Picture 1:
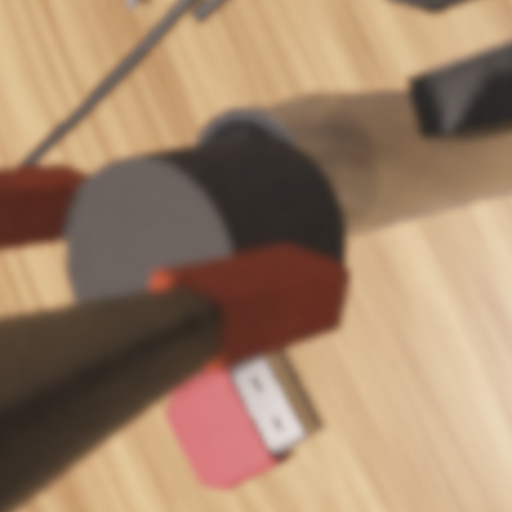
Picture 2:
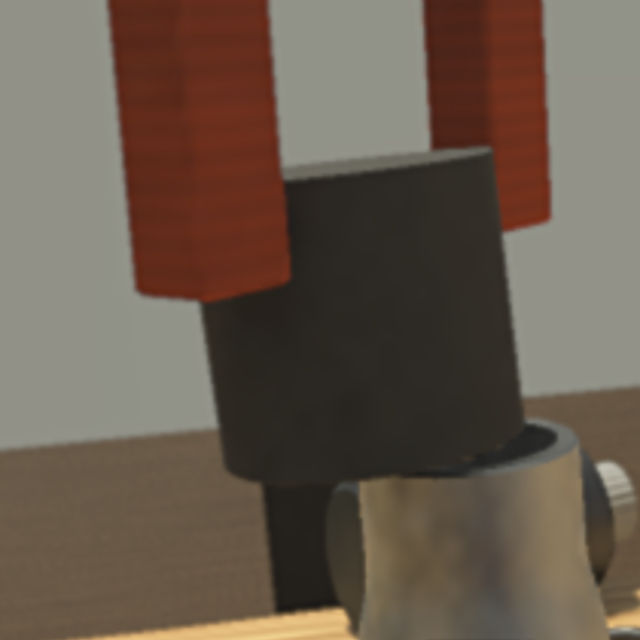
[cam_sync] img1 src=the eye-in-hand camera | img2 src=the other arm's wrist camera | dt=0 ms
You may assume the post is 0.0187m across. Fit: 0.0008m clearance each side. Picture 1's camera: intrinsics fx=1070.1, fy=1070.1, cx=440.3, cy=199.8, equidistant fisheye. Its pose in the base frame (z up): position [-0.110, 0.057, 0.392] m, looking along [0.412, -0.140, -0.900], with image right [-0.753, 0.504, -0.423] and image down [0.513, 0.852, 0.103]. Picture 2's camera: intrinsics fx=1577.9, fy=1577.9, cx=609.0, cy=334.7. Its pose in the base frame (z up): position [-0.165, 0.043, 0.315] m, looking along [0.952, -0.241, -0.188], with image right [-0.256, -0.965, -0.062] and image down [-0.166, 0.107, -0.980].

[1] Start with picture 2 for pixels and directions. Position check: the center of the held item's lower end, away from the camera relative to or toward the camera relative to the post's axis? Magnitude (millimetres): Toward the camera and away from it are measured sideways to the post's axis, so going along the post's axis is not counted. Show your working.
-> Picture 2: leading end at (376, 444), post at (467, 443)
Picture 1: leading end at (264, 232), post at (242, 179)
Let g be the gap along the axis, d the offset away from picture 2's camera, and s the offset to the right in picture 2
s ≈ -7.5 mm
In picture 2 it looks 0.6 mm out along the axis: 0.97 g + 0.25 d + 0.01 s = 0.6
In picture 1 it looks -1.8 mm out along the axis: 0.59 g + 0.77 d + 0.25 s = -1.8
Solving: g = 0.8 mm, d = -0.5 mm
=> Toward, 0.5 mm

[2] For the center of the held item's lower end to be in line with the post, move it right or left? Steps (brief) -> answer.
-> Leading end at (376, 444), post at (467, 443)
Gap along the axis ≈ 0.7 mm
Pushed straight on, it lands at (377, 453)
Its miss has a component of 90.7 px left
Scale that way ≈ 12.03 px/mm
Offset = 90.7 / 12.03 = 7.5 mm
=> Right

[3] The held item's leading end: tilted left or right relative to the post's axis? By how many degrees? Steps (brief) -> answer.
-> Leading end at (376, 444)
20 mm back along its center line: (344, 205)
If it were straight, that would be at (354, 205)
The difference has a component of 10.4 px left
At about 12.5 px/mm, that's 10.4 / 12.5 = 0.8 mm
Its tail end leans asin(0.8 / 20) = 2° that way, so its leading end points right
=> Right, 2°
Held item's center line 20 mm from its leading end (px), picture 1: (162, 264)
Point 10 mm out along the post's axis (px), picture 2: (458, 326)
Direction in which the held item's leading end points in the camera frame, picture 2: [0.11, 0.98, 0.17]
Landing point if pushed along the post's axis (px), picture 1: (267, 231)

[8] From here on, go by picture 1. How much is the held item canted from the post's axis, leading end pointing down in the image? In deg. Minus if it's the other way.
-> -3

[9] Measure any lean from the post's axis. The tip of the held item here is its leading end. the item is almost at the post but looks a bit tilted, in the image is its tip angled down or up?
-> its tip is angled up.
